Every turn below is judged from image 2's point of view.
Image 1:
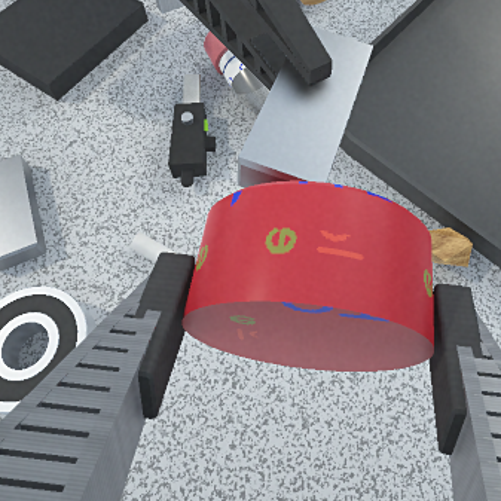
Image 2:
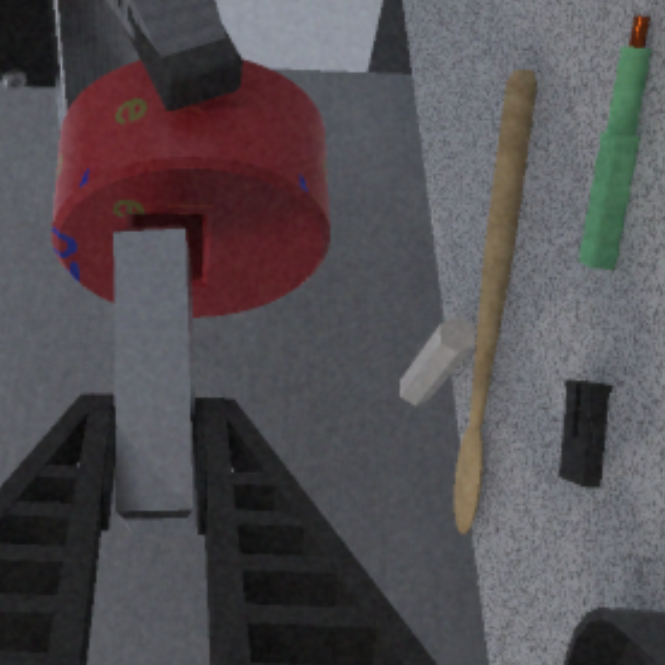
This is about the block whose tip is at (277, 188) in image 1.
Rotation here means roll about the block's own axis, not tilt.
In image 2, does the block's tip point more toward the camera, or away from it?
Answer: away
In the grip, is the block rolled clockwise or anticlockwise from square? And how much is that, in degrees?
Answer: anticlockwise, 5°
